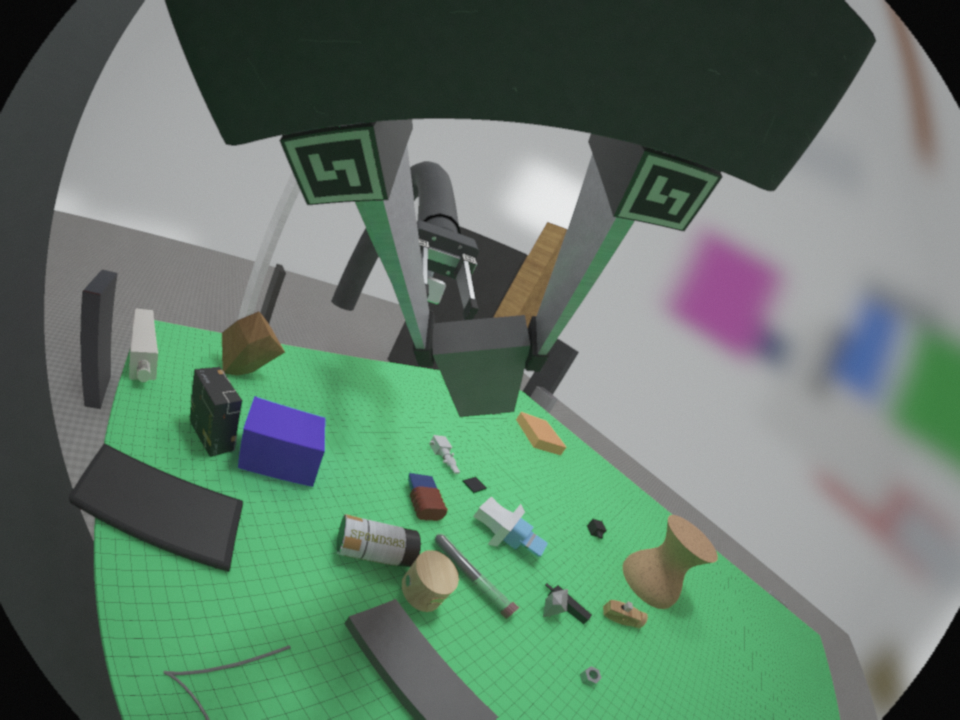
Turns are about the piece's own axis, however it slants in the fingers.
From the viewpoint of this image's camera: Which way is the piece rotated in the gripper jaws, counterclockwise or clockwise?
counterclockwise

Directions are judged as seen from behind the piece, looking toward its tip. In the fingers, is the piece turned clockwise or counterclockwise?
counterclockwise

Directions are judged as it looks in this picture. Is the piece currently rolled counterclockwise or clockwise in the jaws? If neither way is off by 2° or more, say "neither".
counterclockwise

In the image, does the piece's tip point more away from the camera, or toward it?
away

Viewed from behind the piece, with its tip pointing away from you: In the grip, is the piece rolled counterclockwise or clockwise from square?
counterclockwise
